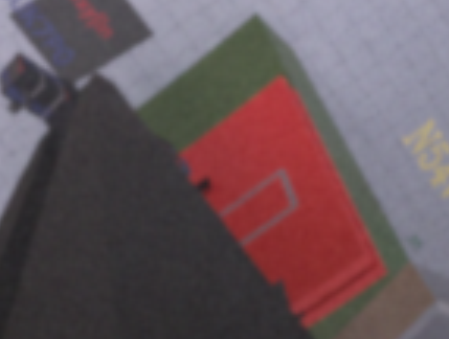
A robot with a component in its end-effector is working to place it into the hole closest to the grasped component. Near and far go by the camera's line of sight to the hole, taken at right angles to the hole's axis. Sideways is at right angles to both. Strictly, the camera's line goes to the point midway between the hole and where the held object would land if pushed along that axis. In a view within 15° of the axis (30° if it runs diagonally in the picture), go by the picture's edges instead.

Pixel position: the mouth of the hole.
[199, 191]
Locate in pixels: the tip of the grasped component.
[180, 174]
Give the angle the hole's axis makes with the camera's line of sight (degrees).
58
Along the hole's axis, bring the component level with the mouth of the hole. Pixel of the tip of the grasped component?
[193, 185]
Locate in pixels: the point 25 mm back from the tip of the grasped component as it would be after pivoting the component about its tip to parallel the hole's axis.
[111, 113]
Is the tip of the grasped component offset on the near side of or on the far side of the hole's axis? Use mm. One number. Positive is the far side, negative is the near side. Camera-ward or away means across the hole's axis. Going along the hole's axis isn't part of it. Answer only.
3.8
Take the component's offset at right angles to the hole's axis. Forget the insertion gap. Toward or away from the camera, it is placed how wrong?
Too far away from the camera
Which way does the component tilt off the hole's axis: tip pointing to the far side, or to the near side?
far side
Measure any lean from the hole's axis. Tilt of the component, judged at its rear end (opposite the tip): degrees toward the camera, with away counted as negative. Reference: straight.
7°
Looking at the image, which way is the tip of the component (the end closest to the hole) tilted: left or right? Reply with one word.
right
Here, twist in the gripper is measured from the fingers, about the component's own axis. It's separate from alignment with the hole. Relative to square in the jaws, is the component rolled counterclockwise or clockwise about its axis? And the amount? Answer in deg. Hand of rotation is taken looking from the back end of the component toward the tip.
Can't tell exactly from this view: somewhere between 16 degrees clockwise and 38 degrees counterclockwise. I'd look again from closer, or from another side.
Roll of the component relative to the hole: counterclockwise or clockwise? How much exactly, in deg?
Can't tell exactly from this view: somewhere between 35 degrees clockwise and 19 degrees counterclockwise. I'd look again from closer, or from another side.
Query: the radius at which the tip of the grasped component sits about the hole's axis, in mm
3.8
